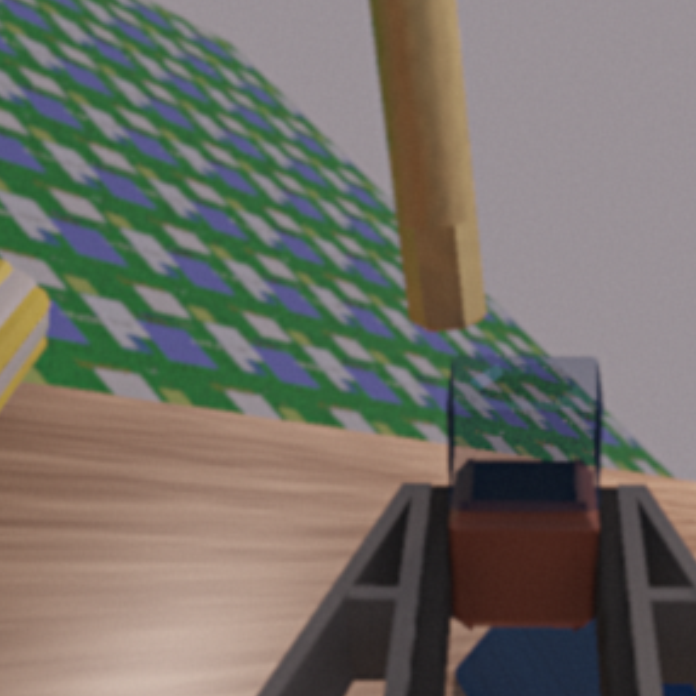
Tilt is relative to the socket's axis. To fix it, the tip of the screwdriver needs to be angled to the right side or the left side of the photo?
It needs to be angled to the left side.
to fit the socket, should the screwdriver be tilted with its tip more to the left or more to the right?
left
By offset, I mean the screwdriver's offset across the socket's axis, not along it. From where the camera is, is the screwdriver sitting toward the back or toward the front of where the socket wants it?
back
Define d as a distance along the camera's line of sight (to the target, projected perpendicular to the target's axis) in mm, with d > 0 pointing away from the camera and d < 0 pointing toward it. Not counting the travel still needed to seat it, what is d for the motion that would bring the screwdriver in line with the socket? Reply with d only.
-10.3
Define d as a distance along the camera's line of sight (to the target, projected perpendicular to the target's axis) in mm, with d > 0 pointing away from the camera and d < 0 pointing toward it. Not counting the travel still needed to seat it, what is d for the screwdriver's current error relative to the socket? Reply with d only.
10.3
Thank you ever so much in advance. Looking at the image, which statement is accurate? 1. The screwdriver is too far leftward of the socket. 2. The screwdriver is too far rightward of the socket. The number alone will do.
1
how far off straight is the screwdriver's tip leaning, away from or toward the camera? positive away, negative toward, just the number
-2°
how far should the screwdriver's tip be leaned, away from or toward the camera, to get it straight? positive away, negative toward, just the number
+2°
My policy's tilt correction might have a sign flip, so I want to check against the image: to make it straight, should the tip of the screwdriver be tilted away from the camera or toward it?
The tip should be tilted away from the camera.
